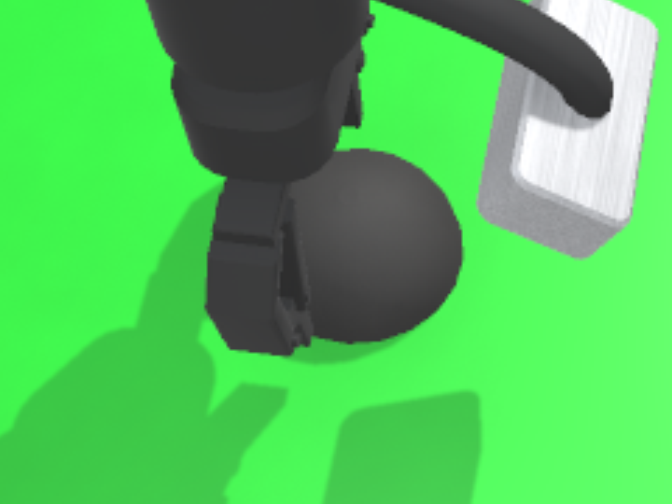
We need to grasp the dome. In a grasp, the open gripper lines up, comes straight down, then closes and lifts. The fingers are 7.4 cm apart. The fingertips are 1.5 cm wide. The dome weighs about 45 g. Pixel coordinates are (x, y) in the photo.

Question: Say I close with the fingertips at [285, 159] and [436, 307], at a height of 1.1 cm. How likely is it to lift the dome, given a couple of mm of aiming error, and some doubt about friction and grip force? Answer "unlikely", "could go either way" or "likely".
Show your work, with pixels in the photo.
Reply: Way in: clear.
The fingers overlap it by 2.2 cm from their tips.
Width at the pads: 6.1 cm
Once gripped, the pads press on it about 20° from head-on.
Weight: about 45 g
Center of mass: [356, 232], 0.1 cm horizontally from the middle of where it's gripped
The pads can hold that.
Answer: likely
